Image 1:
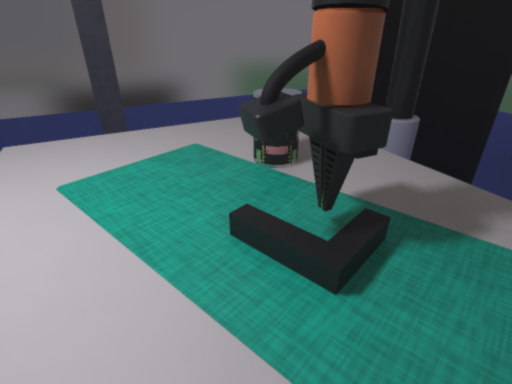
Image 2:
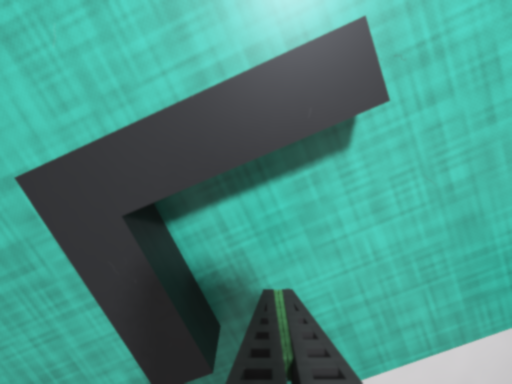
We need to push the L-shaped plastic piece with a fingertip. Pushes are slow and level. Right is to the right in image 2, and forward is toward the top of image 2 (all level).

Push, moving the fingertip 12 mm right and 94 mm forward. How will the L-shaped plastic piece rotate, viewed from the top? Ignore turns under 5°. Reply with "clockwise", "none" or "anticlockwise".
anticlockwise
